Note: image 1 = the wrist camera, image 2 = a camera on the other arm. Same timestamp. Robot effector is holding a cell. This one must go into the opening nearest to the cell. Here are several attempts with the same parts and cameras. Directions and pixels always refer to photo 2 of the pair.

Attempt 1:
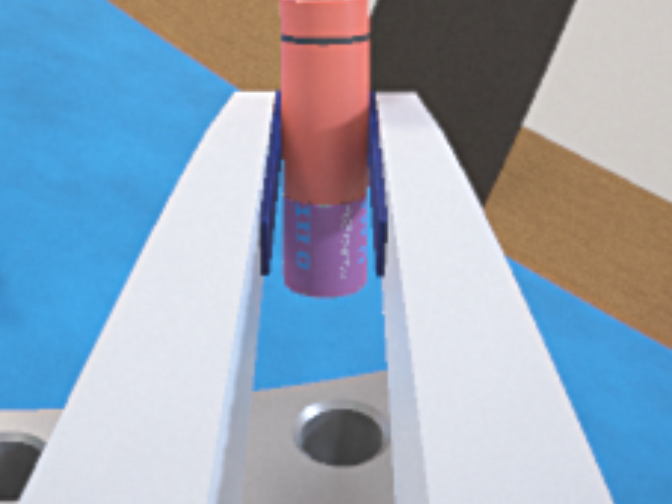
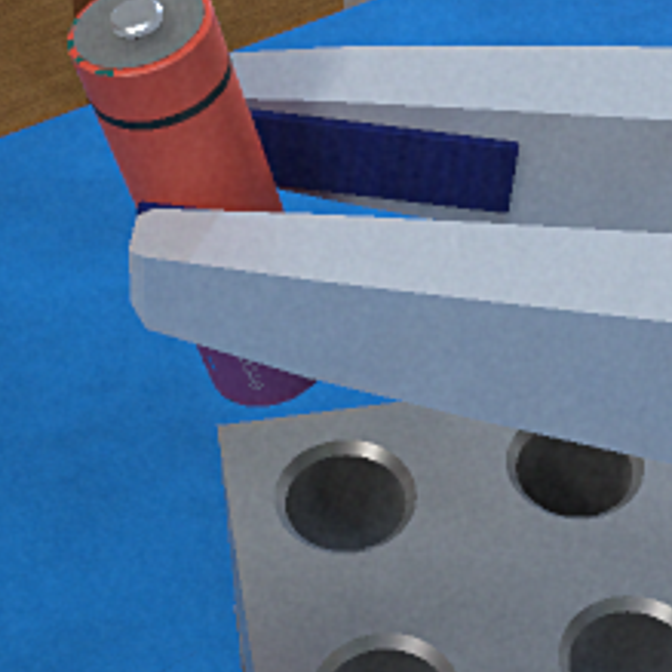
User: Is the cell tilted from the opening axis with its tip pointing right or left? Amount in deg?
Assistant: Right, 12°
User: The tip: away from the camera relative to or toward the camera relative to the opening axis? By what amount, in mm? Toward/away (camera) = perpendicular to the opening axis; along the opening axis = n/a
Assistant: Toward, 2.4 mm
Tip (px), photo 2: (271, 360)

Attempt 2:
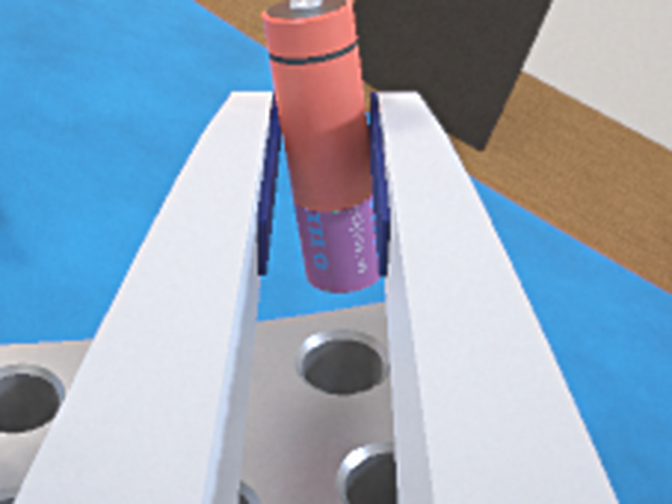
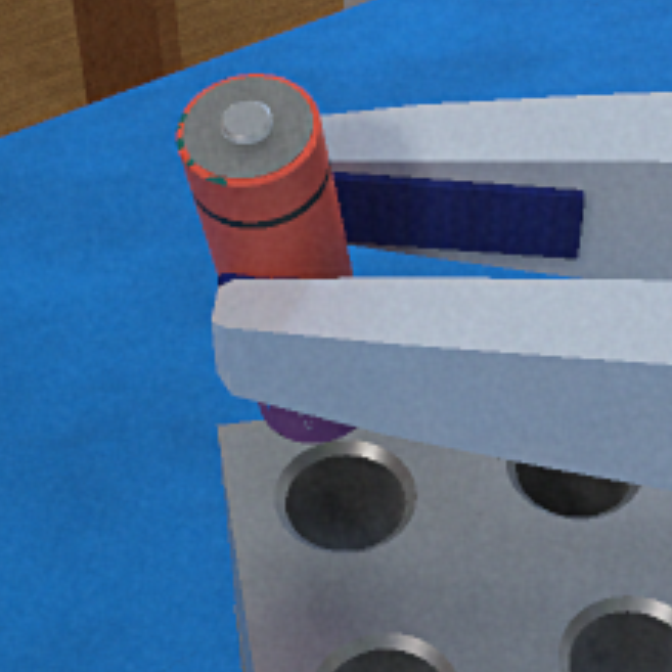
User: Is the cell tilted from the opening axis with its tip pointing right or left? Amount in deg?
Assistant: Right, 7°
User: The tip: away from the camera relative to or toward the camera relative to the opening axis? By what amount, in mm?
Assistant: Away, 0.5 mm
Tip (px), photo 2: (317, 394)

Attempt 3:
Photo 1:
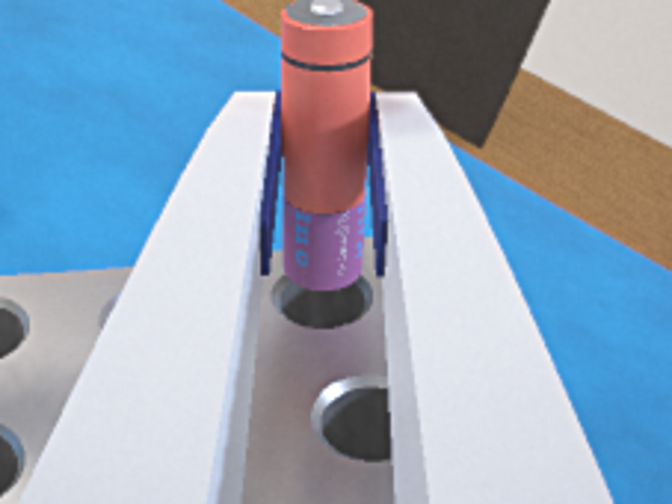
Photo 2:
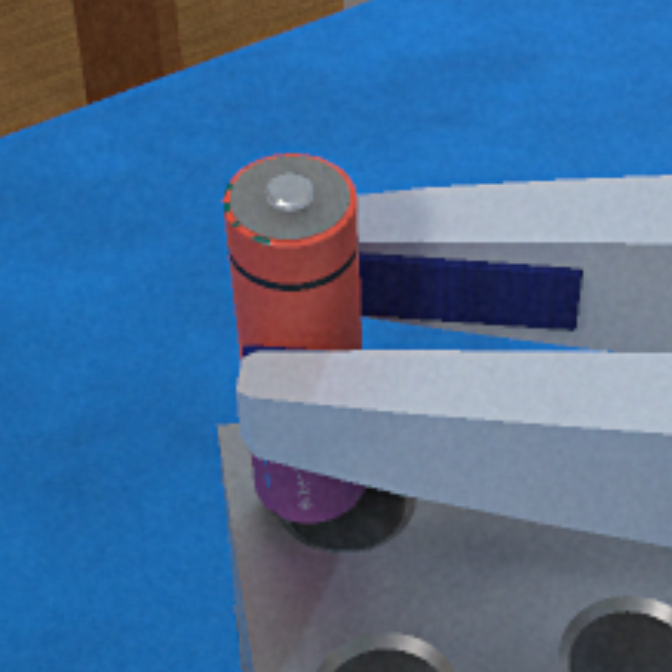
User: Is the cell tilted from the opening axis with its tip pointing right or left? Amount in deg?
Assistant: Right, 1°
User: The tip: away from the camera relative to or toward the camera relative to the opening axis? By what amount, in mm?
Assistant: Away, 0.6 mm
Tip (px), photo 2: (310, 479)

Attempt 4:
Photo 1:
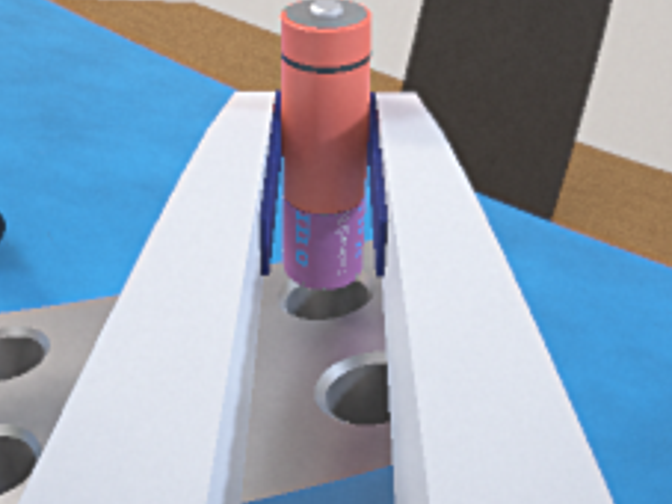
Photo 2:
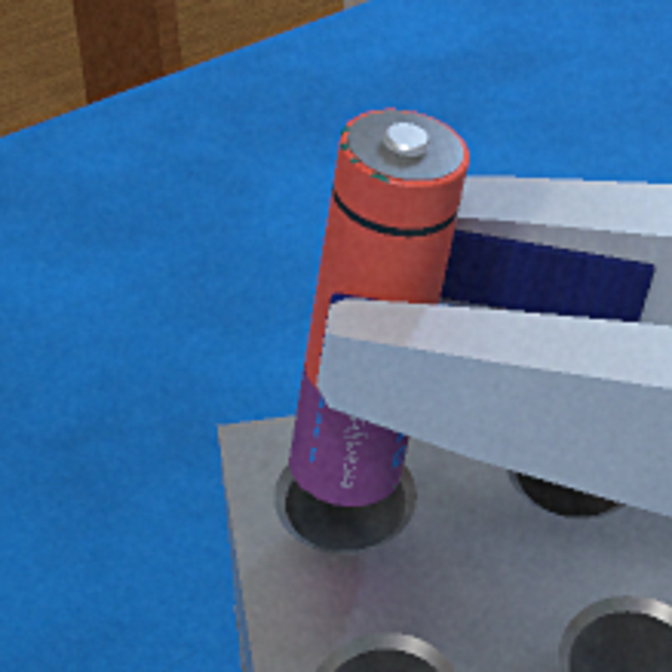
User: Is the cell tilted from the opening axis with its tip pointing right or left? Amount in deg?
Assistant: Left, 9°
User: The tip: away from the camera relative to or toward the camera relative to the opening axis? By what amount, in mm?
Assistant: Away, 0.2 mm
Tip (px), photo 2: (345, 467)

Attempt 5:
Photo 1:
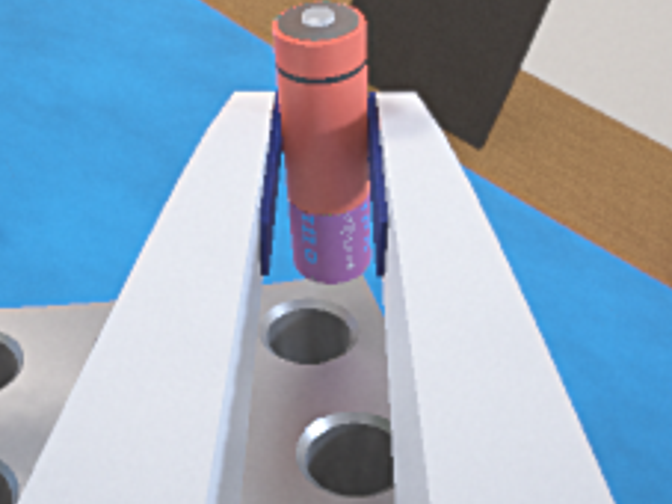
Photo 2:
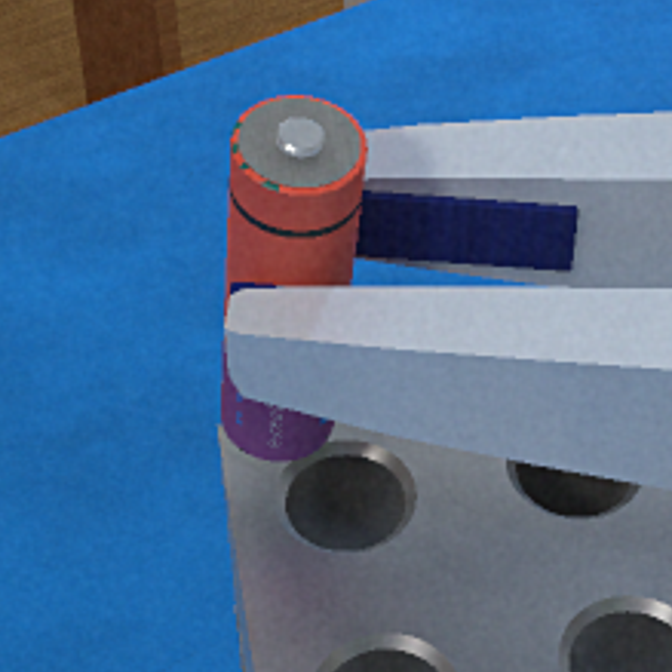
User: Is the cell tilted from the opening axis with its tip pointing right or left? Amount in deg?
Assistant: Left, 5°
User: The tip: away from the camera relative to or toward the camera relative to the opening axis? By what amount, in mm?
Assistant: Away, 5.3 mm
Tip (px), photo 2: (278, 416)
